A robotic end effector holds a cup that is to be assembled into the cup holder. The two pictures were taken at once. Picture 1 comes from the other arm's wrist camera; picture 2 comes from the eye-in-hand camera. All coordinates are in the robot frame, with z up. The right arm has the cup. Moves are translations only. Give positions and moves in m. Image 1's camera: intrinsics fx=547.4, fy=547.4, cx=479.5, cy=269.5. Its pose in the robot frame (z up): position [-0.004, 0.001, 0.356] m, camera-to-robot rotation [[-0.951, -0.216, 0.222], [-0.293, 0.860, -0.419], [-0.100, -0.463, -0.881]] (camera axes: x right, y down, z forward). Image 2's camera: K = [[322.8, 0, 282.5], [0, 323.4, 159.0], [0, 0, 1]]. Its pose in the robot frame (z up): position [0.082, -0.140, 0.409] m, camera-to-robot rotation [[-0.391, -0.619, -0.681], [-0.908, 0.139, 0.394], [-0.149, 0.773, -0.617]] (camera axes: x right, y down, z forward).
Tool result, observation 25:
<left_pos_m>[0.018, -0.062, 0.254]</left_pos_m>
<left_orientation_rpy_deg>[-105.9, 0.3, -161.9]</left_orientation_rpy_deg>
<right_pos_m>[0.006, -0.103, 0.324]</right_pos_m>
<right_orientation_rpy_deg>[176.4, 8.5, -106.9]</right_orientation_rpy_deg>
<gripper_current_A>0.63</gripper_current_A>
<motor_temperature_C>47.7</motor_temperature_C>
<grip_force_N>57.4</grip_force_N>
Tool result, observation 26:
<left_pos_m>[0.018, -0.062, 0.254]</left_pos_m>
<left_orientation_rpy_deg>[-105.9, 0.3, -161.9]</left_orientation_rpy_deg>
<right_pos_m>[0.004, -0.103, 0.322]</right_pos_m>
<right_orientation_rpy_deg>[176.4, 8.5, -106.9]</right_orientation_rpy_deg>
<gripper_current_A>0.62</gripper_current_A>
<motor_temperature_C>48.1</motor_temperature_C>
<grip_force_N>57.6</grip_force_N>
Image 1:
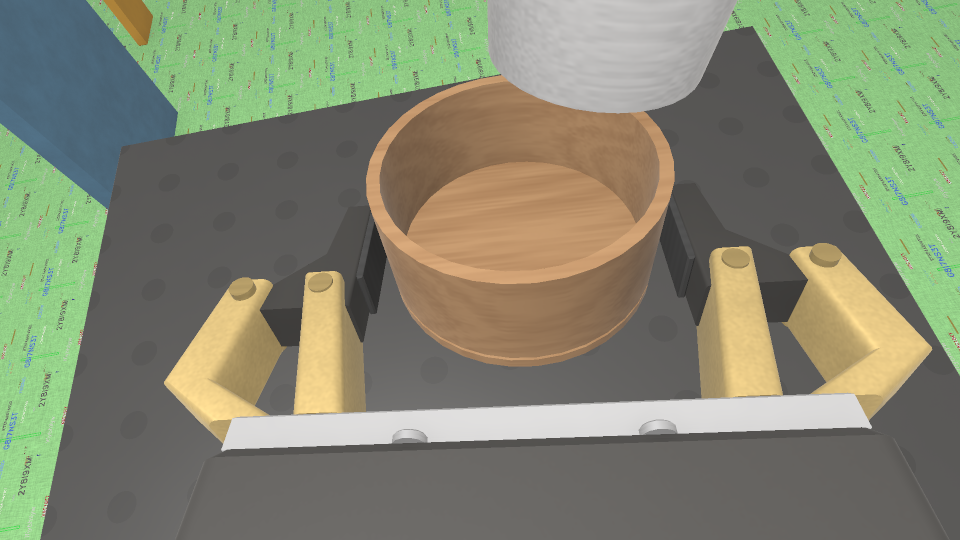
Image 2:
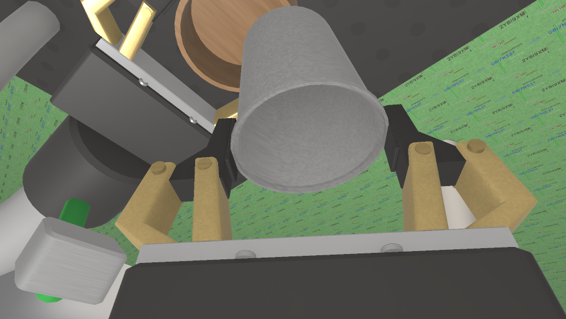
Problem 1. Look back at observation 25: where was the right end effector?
[0.006, -0.103, 0.324]
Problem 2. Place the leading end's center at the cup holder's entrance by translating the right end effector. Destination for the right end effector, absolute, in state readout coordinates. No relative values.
[0.014, -0.078, 0.314]
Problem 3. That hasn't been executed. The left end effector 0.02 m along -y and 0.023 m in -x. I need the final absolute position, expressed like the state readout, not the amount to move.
[-0.005, -0.082, 0.254]
